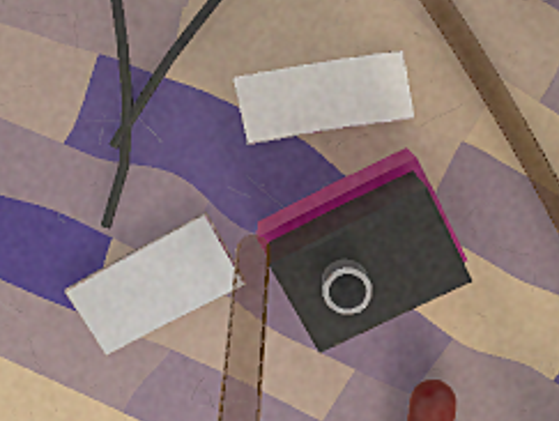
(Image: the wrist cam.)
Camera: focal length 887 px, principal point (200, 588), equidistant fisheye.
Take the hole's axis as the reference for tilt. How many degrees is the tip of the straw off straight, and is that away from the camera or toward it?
18°, toward the camera
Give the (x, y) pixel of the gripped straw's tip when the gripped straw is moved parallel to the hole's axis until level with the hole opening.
(253, 245)
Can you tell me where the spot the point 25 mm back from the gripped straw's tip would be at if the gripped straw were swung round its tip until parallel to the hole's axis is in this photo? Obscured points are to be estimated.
(250, 270)
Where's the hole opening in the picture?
(347, 291)
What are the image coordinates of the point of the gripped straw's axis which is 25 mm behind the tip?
(249, 294)
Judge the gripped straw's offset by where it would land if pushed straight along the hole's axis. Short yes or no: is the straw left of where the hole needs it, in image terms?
Yes
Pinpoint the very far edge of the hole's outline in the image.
(348, 309)
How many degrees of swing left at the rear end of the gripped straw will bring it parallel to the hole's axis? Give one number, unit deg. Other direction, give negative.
-3
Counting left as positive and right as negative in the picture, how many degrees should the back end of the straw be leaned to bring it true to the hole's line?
-3°
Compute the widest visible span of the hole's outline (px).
38
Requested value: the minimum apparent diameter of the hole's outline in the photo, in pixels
36
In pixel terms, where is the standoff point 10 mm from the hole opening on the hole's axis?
(349, 301)
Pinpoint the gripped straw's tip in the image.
(253, 248)
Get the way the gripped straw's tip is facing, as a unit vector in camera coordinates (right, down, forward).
[0.09, -0.81, 0.58]
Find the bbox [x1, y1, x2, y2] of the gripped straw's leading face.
[236, 234, 270, 262]
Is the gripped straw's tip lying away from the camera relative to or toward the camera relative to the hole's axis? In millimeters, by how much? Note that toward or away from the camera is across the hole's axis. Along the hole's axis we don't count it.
17 mm toward
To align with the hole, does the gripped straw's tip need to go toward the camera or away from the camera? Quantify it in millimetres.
17 mm away
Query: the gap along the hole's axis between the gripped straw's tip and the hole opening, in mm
4
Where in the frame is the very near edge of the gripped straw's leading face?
(251, 234)
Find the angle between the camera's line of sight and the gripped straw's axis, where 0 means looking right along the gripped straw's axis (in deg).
32
